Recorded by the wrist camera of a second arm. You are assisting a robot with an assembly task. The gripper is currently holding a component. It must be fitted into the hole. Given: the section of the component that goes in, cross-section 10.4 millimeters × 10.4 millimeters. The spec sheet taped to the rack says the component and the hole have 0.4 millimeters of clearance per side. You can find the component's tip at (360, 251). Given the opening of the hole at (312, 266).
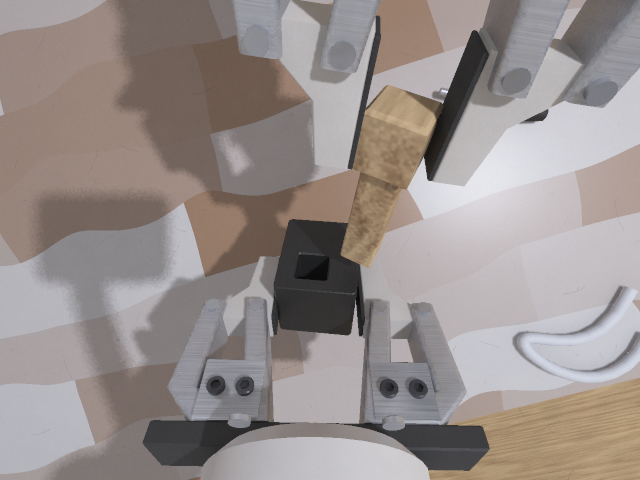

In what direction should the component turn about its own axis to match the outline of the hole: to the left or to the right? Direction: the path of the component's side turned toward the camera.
right
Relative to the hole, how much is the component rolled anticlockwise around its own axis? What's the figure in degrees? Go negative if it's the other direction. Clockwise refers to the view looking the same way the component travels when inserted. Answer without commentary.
-21
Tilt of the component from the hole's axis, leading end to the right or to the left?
left
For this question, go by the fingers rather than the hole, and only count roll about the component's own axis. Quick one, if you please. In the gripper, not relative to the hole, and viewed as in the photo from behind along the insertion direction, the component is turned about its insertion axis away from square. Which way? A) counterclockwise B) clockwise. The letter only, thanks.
B
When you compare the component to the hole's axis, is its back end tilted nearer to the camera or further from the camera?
nearer
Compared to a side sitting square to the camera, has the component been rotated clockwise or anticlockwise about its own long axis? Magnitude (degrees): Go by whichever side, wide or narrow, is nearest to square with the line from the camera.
clockwise, 9°
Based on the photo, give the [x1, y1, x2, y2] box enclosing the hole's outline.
[294, 253, 329, 280]
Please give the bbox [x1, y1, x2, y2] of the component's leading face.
[341, 236, 378, 267]
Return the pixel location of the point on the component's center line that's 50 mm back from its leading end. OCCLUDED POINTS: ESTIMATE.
(402, 115)
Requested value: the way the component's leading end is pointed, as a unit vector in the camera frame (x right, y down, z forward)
[-0.10, 0.64, 0.76]
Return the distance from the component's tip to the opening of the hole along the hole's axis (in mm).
8.1 mm
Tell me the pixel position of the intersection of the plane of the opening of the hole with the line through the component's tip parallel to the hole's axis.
(358, 267)
